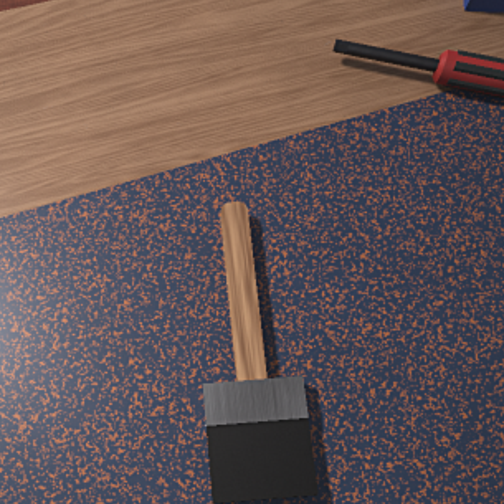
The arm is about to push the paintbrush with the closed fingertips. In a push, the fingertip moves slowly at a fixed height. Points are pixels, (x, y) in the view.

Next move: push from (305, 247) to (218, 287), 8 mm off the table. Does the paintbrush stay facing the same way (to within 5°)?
No.
